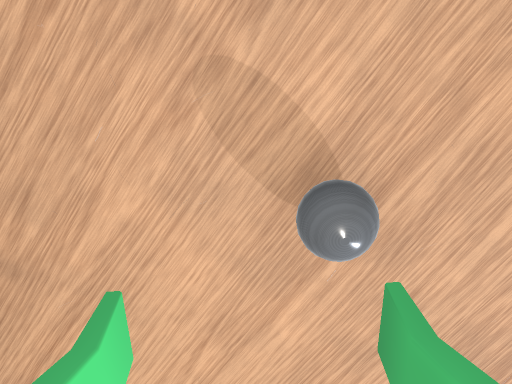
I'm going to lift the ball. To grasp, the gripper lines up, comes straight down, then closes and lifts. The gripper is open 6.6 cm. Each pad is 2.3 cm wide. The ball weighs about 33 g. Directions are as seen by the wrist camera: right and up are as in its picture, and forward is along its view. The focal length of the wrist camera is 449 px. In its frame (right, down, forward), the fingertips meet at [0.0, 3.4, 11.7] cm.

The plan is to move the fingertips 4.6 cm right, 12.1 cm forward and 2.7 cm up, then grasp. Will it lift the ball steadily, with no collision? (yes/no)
no
